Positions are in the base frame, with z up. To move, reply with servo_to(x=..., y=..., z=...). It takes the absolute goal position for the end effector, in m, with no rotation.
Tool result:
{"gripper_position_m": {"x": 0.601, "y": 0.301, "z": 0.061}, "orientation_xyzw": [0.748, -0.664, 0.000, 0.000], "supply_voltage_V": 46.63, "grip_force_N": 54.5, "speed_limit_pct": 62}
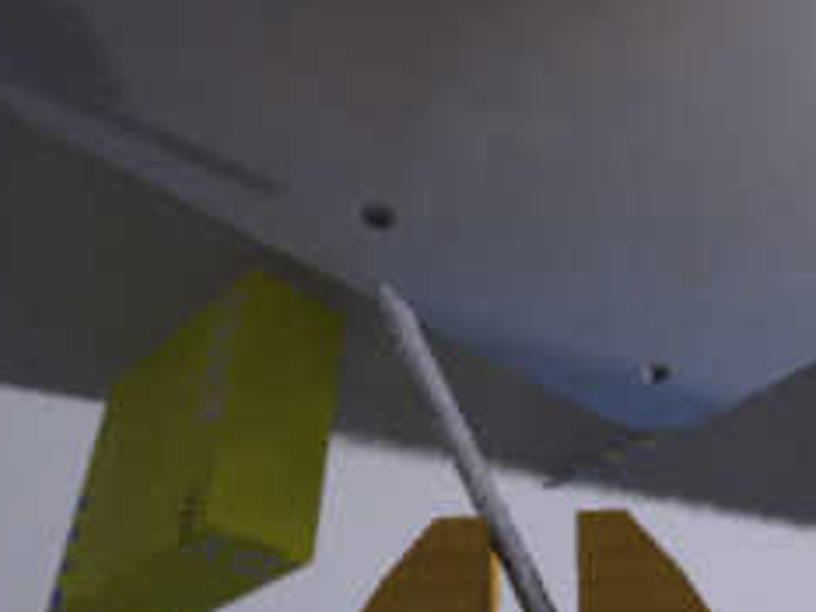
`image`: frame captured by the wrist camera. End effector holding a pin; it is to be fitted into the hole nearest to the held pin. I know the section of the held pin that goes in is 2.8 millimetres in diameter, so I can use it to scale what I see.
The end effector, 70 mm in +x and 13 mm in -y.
servo_to(x=0.671, y=0.288, z=0.061)
